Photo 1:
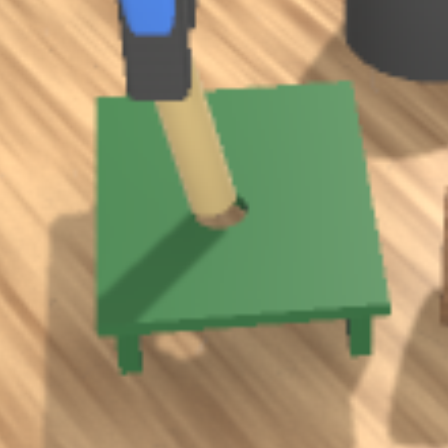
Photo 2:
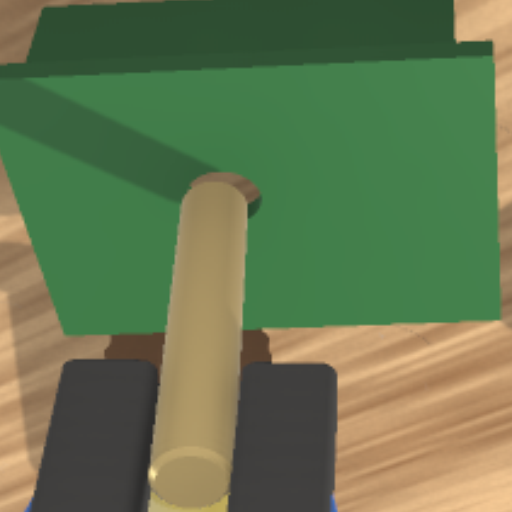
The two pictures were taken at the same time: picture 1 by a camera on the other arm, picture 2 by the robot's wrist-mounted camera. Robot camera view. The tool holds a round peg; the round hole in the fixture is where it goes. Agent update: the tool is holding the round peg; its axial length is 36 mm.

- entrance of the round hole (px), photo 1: [220, 209]
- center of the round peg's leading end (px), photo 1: [214, 203]
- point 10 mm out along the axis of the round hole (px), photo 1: [216, 155]
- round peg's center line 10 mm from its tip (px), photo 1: [195, 147]
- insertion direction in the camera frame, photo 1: [0.00, 0.73, 0.68]
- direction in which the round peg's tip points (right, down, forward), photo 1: [0.20, 0.76, 0.62]
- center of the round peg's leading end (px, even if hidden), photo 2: [214, 205]
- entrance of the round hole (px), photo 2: [224, 197]
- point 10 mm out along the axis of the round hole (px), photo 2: [214, 274]
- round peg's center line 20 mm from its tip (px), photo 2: [203, 340]
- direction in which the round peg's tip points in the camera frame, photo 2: [-0.05, -0.49, 0.87]
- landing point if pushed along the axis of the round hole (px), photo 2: [216, 192]
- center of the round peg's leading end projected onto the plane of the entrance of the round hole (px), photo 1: [214, 213]
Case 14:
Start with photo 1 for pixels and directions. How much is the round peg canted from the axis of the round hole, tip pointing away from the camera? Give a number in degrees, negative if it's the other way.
-5
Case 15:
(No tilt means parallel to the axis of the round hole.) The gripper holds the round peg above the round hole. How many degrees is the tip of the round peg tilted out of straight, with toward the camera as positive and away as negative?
+5°
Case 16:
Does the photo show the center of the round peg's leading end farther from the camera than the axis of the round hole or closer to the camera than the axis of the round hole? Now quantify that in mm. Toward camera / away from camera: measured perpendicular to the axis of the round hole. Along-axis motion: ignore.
0.7 mm closer
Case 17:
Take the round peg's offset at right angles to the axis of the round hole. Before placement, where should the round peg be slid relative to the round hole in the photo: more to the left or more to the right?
It should be slid more to the right.
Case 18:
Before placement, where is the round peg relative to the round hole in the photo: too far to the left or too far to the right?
It's too far to the left.
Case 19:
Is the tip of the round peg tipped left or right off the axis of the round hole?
right
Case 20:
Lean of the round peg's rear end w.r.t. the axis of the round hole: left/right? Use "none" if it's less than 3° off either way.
left
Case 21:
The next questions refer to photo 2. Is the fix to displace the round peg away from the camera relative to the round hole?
Yes
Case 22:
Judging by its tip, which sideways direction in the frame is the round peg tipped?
Left
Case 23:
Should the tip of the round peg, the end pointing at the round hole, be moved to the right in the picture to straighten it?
Yes
